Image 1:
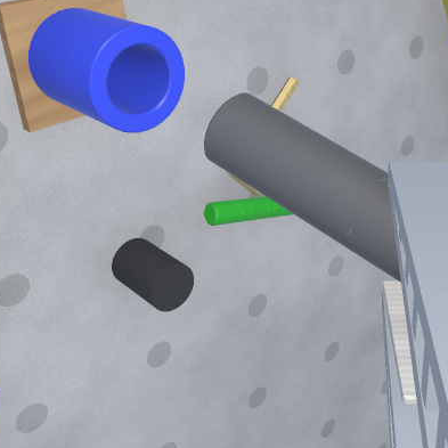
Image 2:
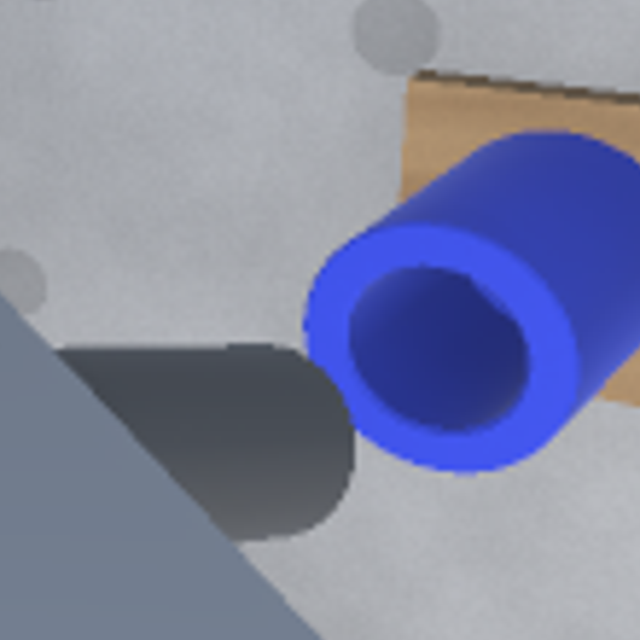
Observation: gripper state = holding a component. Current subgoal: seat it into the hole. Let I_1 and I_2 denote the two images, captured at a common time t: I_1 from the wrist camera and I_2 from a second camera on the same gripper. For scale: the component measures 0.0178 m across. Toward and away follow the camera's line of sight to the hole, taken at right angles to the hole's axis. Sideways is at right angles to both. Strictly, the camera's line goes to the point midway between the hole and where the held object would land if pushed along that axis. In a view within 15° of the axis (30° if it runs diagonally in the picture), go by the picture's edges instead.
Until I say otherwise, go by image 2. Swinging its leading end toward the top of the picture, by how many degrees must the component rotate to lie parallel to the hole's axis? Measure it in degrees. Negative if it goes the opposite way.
19
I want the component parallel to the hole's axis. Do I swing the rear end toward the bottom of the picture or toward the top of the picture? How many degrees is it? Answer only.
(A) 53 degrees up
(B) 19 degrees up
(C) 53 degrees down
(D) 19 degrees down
D
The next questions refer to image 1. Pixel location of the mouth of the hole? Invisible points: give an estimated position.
(140, 80)
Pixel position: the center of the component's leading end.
(228, 126)
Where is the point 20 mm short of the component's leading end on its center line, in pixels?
(297, 168)
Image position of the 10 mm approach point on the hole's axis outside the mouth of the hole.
(162, 88)
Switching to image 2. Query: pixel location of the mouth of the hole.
(432, 350)
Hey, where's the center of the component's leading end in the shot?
(271, 440)
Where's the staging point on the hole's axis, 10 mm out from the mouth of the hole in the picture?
(391, 385)
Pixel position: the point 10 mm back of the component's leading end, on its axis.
(204, 445)
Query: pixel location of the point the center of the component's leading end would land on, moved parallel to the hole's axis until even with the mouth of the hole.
(426, 313)
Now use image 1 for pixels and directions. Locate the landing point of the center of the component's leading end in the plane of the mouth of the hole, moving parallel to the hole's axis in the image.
(145, 94)
